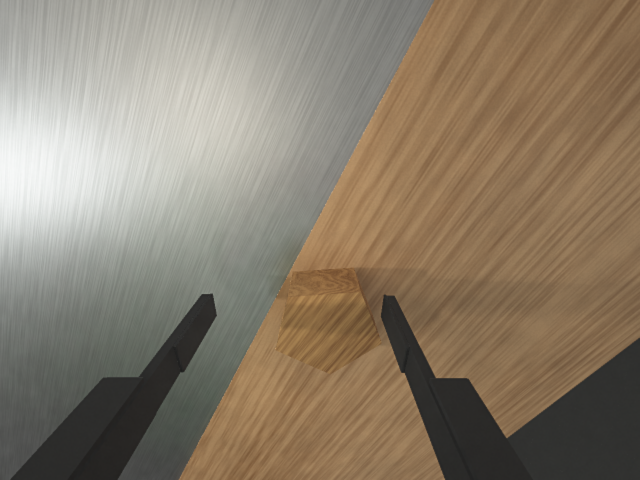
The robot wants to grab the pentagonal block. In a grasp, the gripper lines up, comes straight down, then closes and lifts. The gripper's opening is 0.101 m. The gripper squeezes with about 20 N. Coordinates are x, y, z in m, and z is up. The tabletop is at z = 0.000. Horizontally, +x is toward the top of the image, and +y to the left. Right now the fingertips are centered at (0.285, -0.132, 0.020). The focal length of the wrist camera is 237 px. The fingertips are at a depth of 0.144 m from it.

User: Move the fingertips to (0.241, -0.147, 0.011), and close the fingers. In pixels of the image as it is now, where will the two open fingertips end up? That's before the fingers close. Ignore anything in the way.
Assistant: (252, 347) and (394, 348)

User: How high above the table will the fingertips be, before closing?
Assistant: 0.011 m

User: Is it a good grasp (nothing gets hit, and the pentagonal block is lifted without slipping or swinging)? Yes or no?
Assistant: No

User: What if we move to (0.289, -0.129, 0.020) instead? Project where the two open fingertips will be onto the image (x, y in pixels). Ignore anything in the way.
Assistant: (209, 299) and (378, 300)

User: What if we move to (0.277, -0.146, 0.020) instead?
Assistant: (241, 314) and (404, 315)

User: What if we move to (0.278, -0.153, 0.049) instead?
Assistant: (237, 352) and (436, 352)
